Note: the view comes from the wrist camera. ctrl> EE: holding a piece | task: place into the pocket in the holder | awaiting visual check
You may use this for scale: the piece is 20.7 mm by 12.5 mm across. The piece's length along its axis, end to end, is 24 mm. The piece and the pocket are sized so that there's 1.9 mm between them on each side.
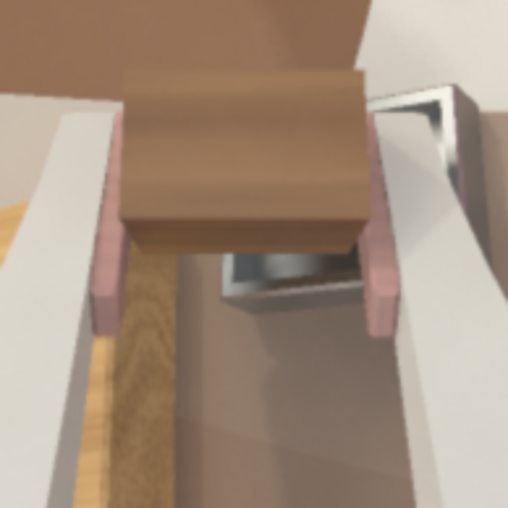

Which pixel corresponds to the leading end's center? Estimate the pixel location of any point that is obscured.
(244, 191)
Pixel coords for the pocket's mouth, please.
(335, 191)
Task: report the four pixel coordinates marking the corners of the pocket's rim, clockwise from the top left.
(236, 135), (441, 98), (452, 258), (232, 283)
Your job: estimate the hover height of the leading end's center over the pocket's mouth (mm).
6 mm
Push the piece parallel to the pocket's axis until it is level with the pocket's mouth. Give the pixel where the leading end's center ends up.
(273, 207)
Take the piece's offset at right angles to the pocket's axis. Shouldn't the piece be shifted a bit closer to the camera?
Yes
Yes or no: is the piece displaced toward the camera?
No
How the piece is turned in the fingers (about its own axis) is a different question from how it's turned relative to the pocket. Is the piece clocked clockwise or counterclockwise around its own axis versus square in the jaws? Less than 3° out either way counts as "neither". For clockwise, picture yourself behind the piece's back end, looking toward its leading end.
neither
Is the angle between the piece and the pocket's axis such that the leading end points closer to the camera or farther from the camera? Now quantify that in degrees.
farther, 30°
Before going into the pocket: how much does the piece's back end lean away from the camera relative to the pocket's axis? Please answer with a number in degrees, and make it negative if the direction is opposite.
-30
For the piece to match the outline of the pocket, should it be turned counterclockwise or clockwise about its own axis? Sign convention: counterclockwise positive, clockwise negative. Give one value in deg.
1
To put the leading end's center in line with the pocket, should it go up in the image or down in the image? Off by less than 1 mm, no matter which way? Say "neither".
up
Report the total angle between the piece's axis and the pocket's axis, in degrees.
31°
